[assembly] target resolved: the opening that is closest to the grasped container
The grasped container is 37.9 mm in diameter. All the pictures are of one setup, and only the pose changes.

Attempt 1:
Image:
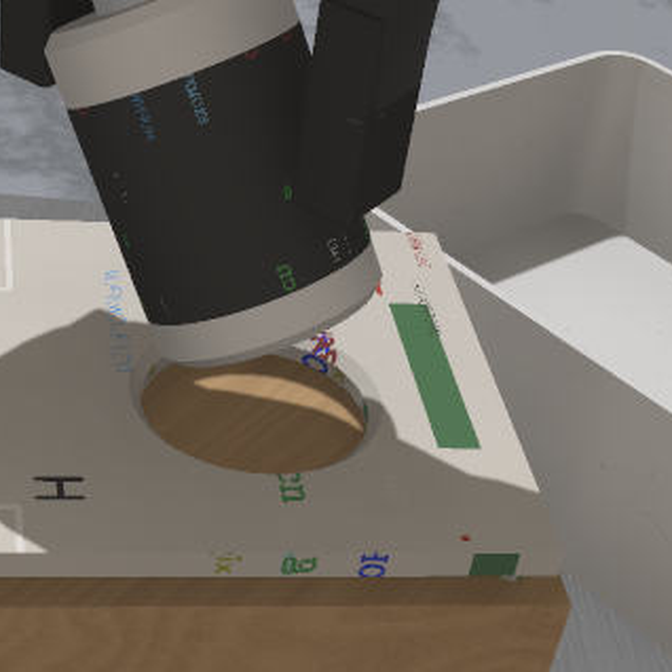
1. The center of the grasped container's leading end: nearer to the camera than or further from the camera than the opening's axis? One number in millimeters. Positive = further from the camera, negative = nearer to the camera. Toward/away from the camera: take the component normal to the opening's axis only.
-2.0
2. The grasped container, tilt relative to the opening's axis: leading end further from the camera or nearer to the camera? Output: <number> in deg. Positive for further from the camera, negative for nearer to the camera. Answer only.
-17
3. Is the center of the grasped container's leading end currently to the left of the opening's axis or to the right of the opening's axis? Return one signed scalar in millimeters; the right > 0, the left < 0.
+1.1
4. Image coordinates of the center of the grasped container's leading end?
(273, 322)
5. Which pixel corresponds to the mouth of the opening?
(256, 393)
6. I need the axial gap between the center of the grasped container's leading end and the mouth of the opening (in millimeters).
15.9

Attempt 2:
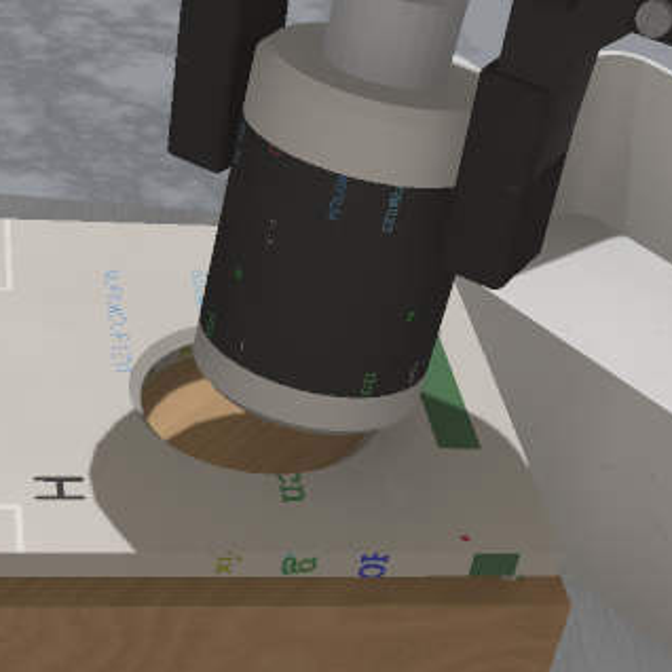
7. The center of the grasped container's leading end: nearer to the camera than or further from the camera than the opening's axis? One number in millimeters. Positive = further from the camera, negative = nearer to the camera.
-2.6
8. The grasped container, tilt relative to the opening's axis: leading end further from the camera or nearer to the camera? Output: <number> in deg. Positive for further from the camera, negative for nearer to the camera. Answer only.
-7
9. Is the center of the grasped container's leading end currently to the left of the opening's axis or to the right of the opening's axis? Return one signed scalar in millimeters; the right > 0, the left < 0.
+7.4
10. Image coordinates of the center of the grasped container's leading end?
(303, 379)
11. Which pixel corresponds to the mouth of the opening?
(256, 393)
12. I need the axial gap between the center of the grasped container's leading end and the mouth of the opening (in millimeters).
6.3

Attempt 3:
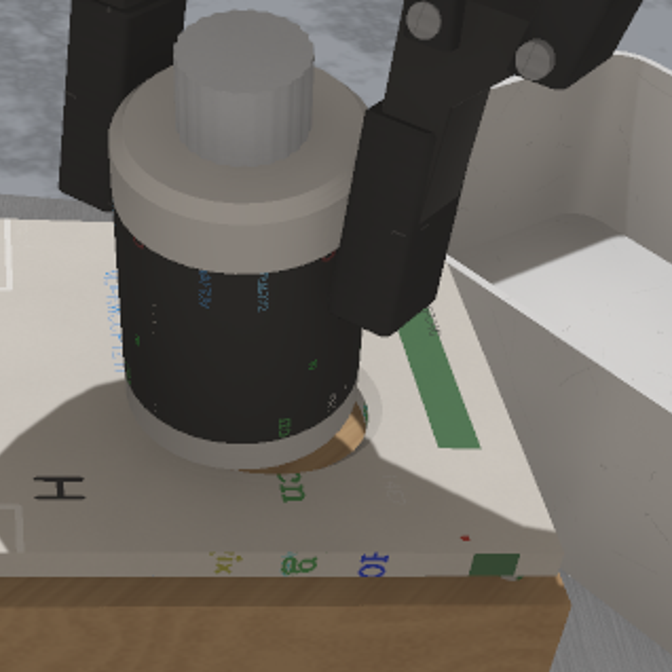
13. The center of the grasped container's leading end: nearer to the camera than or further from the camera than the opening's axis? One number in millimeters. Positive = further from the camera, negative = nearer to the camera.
-5.0
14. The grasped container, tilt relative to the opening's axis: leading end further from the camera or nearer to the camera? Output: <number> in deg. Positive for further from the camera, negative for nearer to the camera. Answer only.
+11
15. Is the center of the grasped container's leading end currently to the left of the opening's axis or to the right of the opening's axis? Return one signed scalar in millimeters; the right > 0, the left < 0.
-2.5
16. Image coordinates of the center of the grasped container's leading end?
(241, 390)
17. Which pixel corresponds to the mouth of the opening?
(256, 393)
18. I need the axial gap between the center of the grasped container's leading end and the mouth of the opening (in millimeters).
3.7

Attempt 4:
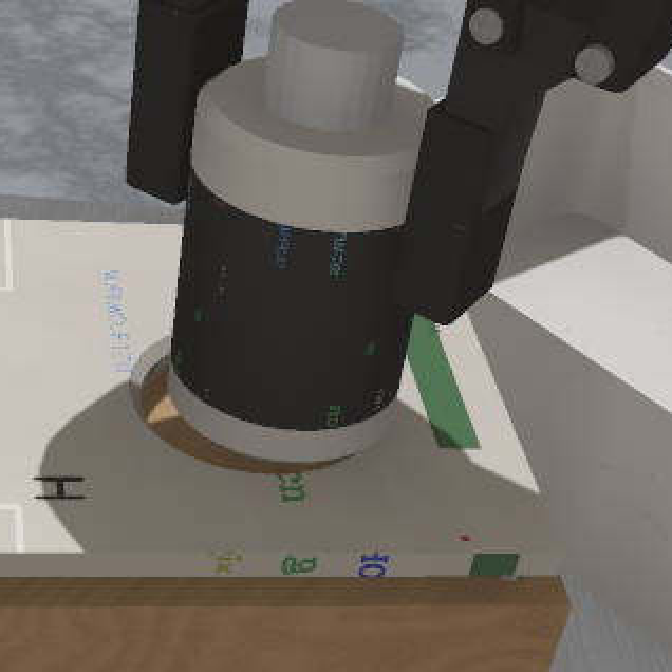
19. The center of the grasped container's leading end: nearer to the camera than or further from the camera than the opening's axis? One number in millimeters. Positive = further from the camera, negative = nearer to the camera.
-2.4
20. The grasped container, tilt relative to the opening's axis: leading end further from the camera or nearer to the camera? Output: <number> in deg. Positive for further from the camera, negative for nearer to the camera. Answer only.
-2
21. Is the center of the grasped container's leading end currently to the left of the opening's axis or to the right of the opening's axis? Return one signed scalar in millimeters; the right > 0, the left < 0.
+4.1
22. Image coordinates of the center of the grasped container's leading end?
(279, 402)
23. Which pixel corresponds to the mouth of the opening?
(256, 393)
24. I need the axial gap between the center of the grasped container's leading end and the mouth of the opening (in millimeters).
0.6

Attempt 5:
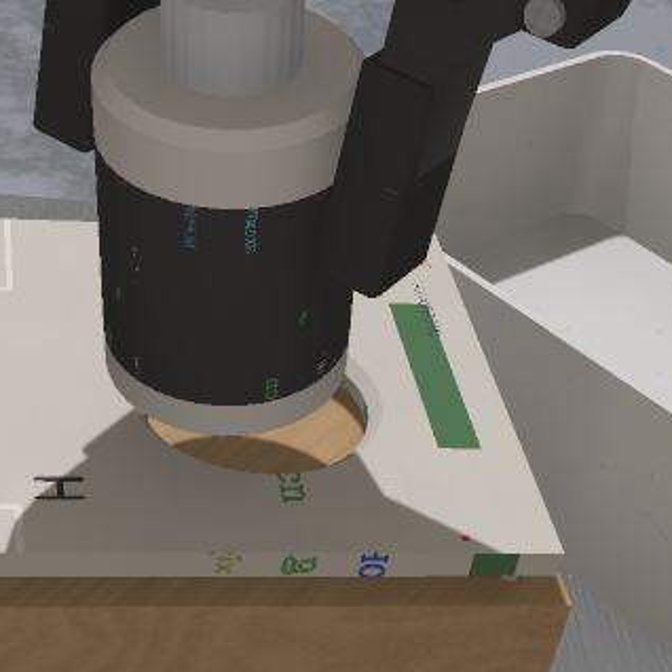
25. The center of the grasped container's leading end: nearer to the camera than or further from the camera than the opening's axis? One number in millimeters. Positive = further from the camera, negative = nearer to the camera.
-11.7
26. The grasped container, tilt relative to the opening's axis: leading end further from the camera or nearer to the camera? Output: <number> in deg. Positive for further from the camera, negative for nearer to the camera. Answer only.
+7
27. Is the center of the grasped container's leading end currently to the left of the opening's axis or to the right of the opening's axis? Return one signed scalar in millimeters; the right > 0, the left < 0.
-5.6
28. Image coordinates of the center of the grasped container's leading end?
(226, 362)
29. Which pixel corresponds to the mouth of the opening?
(256, 393)
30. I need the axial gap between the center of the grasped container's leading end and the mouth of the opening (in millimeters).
13.6

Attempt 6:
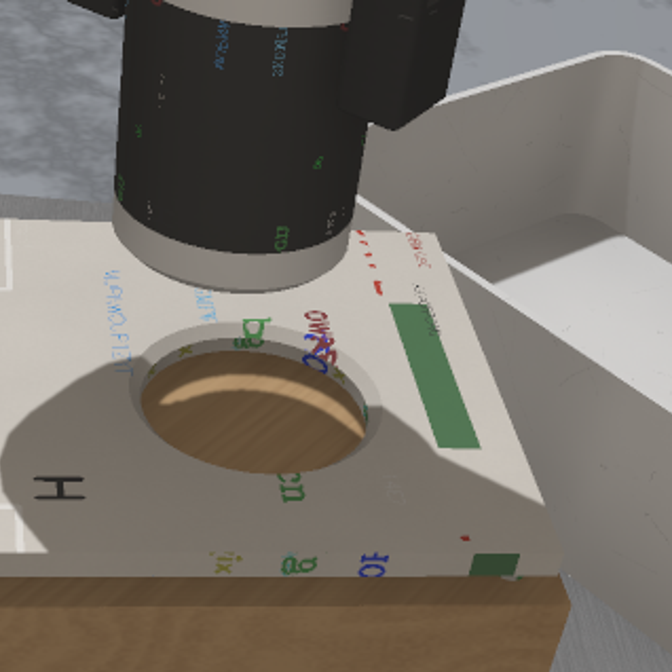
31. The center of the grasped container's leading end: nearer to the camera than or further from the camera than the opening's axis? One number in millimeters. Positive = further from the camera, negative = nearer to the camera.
+4.5
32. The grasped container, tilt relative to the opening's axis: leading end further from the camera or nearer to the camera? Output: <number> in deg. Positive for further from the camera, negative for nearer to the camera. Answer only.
-2
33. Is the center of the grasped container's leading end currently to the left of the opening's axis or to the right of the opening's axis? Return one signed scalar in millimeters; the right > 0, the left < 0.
-7.8
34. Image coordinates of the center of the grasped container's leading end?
(229, 238)
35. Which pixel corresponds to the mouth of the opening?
(256, 393)
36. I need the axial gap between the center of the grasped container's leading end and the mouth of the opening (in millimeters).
26.2
